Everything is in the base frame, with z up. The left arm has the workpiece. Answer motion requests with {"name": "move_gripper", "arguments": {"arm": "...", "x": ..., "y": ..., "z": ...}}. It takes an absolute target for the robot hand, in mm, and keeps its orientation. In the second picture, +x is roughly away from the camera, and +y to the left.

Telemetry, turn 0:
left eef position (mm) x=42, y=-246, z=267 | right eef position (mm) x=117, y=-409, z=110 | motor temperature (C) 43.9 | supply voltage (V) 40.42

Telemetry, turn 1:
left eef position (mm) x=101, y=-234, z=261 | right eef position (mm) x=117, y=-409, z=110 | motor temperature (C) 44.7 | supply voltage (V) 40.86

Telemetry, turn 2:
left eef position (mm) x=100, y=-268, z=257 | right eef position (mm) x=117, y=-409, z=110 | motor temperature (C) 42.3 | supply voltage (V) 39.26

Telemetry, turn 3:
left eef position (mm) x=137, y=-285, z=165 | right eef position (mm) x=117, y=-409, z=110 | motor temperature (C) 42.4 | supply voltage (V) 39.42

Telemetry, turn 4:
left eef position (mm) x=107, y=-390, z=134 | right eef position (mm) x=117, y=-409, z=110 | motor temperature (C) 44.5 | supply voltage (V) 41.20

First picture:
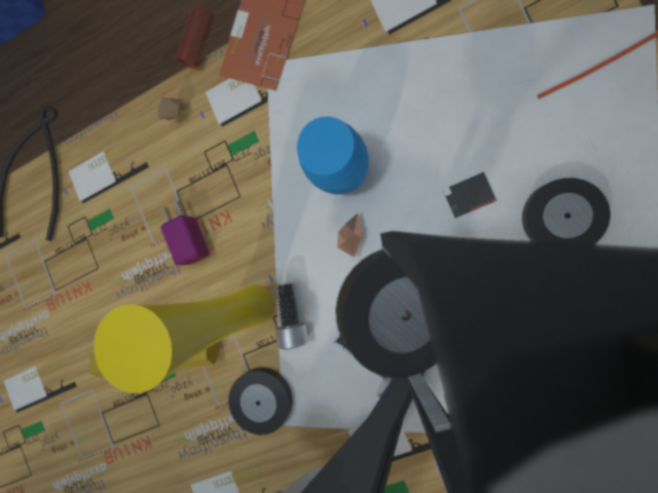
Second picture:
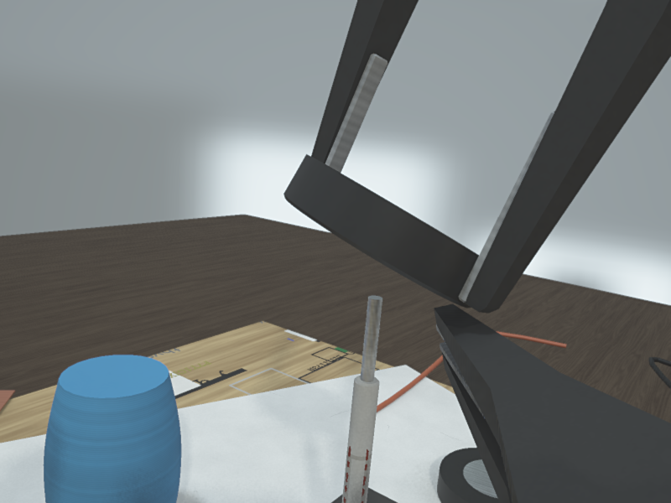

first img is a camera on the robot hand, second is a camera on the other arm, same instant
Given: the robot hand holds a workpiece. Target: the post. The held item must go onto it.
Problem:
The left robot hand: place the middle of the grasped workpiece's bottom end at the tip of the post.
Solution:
{"name": "move_gripper", "arguments": {"arm": "left", "x": 124, "y": -391, "z": 118}}
